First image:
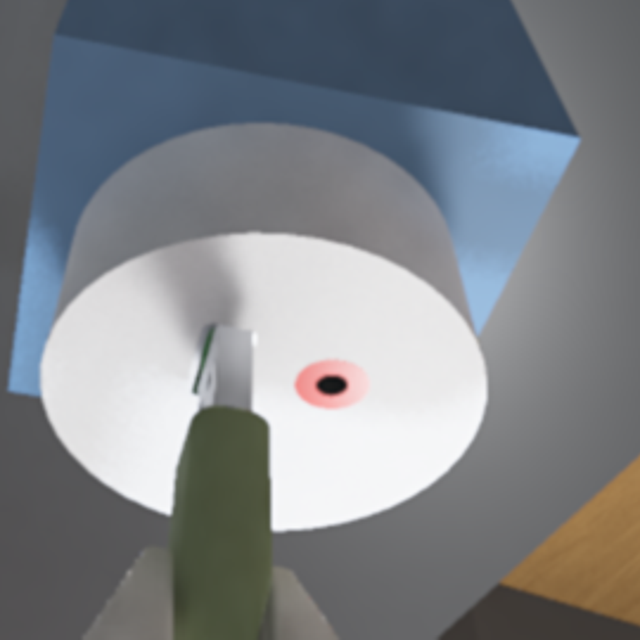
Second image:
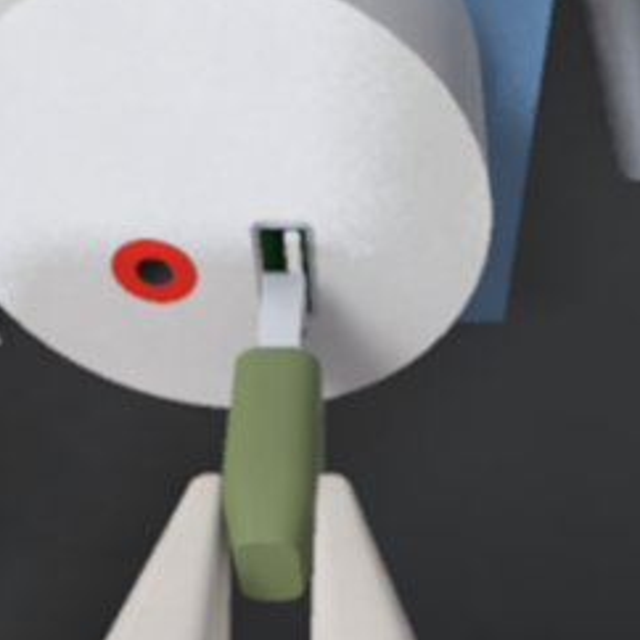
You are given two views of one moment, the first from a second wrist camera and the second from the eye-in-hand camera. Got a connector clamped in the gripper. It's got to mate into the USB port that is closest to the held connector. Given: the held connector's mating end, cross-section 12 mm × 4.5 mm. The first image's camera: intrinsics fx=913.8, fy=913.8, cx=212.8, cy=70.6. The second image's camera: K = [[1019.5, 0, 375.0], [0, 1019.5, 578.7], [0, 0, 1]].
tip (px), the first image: (225, 358)
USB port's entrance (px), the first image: (219, 365)
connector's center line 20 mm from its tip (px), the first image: (218, 516)
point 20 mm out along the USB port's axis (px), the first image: (212, 514)
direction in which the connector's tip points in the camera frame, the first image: [0.05, -0.55, 0.84]
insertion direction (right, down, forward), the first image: [0.05, -0.53, 0.85]
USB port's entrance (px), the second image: (286, 272)
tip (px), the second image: (287, 312)
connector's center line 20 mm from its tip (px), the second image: (277, 453)
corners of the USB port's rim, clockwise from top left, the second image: (257, 226), (306, 226), (312, 313), (268, 313)
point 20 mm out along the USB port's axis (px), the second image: (276, 414)
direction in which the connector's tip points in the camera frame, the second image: [0.01, -0.86, 0.52]
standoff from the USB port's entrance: 2 mm
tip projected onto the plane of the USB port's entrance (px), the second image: (288, 298)
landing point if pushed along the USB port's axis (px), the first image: (226, 344)
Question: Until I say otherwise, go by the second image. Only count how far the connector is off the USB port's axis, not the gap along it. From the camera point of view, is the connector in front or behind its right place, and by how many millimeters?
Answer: Behind, 4 mm
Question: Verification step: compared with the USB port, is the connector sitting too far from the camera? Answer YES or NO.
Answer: YES
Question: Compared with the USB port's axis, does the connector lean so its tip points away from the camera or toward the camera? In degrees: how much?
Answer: 1° away
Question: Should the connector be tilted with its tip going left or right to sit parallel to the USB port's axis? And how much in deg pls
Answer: 0°
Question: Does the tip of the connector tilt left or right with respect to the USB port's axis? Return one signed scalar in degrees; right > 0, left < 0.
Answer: 0
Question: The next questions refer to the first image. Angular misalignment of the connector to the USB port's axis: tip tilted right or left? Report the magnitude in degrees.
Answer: 0°
